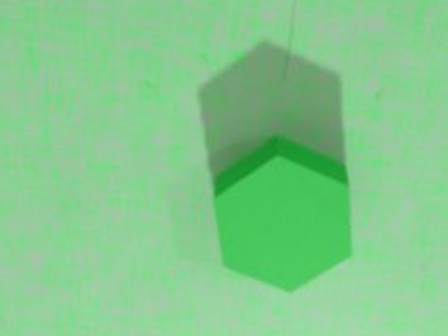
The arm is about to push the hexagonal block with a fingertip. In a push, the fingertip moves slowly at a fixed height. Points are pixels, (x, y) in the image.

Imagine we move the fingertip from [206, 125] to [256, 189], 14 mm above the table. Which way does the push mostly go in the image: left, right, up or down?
down

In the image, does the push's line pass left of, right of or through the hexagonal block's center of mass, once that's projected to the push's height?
Through it

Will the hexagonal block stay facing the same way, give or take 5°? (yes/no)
yes
